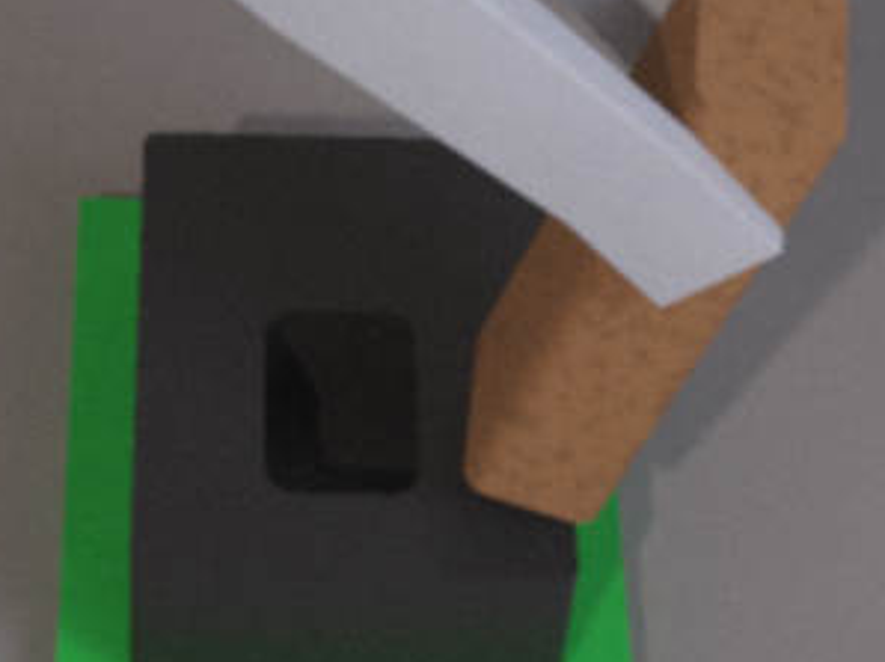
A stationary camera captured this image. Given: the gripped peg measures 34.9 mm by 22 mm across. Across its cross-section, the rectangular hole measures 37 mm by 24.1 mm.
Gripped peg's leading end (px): [537, 422]
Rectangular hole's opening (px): [341, 400]
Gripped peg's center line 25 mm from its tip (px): [599, 321]
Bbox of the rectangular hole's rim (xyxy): [264, 309, 420, 495]
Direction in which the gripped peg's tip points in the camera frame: [-0.33, 0.63, 0.71]
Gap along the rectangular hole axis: 8 mm
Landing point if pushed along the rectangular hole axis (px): [533, 453]
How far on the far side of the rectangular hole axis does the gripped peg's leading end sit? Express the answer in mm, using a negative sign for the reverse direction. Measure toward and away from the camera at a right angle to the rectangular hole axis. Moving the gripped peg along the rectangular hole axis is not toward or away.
-6
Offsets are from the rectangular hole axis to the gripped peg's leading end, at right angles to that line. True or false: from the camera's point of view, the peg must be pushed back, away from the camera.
True
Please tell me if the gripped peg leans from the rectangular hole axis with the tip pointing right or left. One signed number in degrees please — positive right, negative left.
-16
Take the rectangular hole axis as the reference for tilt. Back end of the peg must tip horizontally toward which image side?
Left
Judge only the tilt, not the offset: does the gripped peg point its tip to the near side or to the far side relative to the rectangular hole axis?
Near side
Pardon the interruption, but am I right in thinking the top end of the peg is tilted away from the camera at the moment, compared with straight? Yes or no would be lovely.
Yes
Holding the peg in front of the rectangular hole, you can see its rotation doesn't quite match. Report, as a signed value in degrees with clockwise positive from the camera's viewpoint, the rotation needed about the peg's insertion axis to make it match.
-7 degrees
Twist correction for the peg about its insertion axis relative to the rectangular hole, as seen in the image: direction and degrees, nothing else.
counterclockwise 7°
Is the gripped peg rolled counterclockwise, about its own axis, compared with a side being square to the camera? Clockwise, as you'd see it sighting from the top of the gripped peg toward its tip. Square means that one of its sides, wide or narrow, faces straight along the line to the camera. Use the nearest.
Yes
